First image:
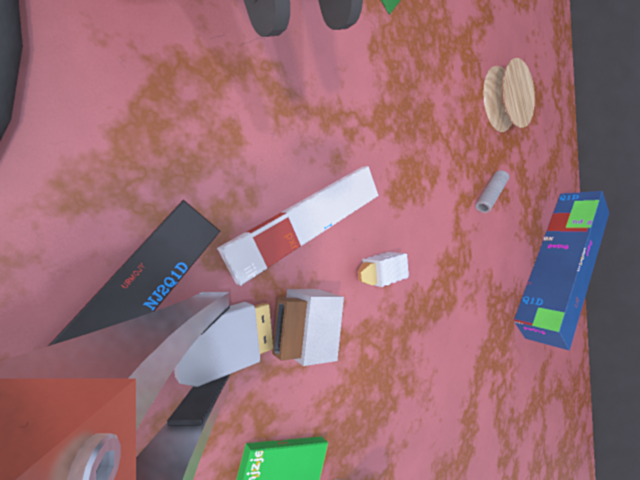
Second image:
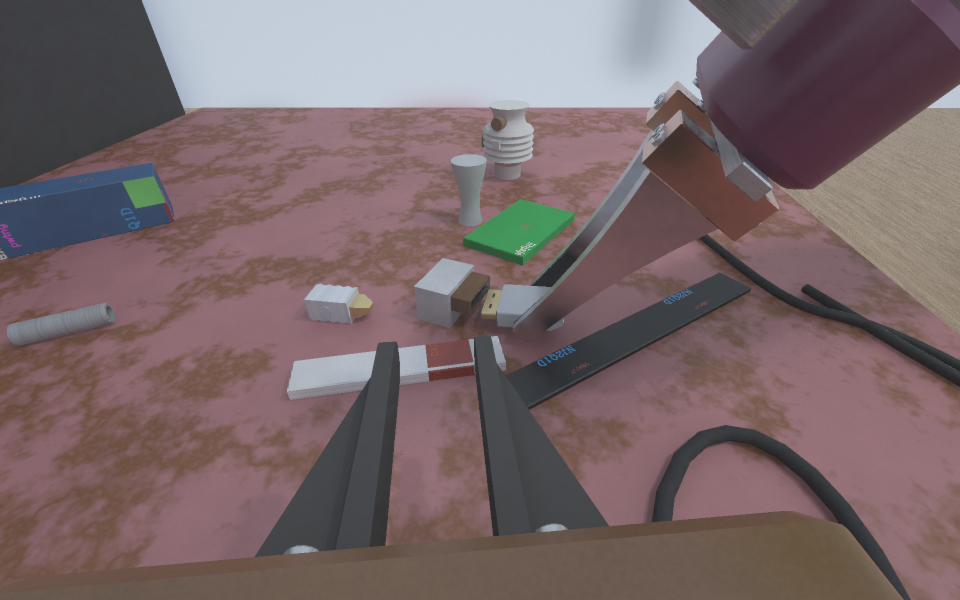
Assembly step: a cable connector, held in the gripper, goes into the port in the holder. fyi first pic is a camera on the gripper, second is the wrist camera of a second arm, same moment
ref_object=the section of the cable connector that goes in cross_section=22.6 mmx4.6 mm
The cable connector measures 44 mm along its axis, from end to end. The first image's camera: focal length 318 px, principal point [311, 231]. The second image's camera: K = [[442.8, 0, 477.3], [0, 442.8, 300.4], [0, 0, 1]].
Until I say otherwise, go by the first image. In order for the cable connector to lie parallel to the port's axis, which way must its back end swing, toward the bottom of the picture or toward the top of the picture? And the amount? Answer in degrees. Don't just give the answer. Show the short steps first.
Tip at [269, 325]
30 mm back along its center line: [208, 345]
If it were straight, that would be at [207, 329]
The difference has a component of 16.5 px toward the bottom of the picture
At about 2.45 px/mm, that's 16.5 / 2.45 = 6.7 mm
Its back end leans asin(6.7 / 30) = 13° that way, so its tip points toward the top of the picture
Answer: Up, 13°
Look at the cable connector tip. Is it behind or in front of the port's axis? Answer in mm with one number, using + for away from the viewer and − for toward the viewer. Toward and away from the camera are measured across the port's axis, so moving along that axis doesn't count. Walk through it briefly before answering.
The first image: tip at [269, 325], port at [279, 328]
The second image: tip at [485, 303], port at [480, 295]
Let g be the gap along the axis, d the offset away from the first image's camera, and s the offset downward in the first image
s ≈ -1.5 mm
In the first image it looks 4.9 mm out along the axis: 0.87 g + 0.49 d = 4.9
In the second image it looks 3.9 mm across the axis (down is positive): 0.57 d - 0.82 s = 3.9
Solving: g = 3.0 mm, d = 4.7 mm
Answer: 4.7
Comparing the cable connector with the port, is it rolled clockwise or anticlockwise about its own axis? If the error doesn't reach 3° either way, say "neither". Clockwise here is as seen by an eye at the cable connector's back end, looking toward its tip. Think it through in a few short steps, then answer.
Across its tip, its midline runs from [266, 302] to [271, 348]
Matched to the port, that would run from [267, 303] to [270, 348]
So it's rolled about 1° anticlockwise
Answer: neither
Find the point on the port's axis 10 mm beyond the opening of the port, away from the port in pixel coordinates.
[260, 329]
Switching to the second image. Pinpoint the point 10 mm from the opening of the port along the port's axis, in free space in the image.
[496, 299]
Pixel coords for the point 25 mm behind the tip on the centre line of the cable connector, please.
[529, 306]
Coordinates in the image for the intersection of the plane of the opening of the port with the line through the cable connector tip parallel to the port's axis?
[480, 302]
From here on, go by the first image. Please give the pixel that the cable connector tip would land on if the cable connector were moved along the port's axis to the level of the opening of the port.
[274, 325]
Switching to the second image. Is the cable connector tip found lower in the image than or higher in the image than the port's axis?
Lower
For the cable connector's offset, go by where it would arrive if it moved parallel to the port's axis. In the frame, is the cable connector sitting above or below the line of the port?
Below
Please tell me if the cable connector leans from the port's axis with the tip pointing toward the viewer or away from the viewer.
Toward
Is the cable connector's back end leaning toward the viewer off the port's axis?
No
